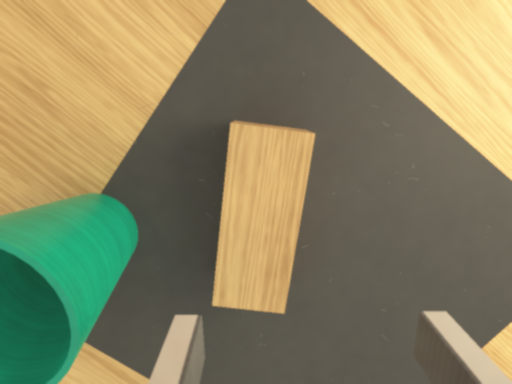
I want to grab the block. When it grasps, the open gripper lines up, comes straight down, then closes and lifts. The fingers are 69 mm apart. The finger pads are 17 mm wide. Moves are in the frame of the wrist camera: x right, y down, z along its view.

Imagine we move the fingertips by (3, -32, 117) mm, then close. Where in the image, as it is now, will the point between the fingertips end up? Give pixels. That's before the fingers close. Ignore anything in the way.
(284, 212)

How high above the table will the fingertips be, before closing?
16 mm

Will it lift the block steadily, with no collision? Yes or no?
No
